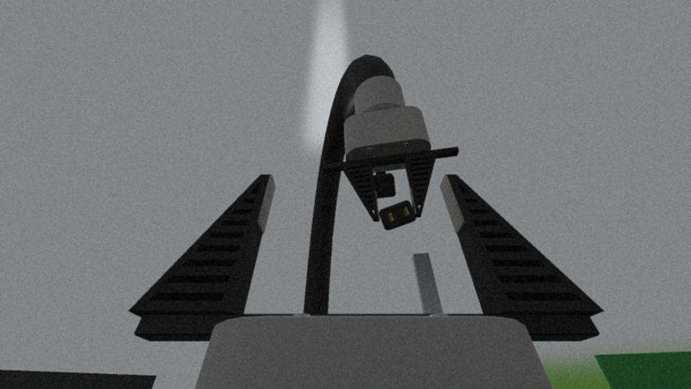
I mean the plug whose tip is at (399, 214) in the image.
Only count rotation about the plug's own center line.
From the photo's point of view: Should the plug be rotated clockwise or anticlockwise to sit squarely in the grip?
Clockwise

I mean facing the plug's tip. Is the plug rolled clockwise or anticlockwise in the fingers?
Anticlockwise

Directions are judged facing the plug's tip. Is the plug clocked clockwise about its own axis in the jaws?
No
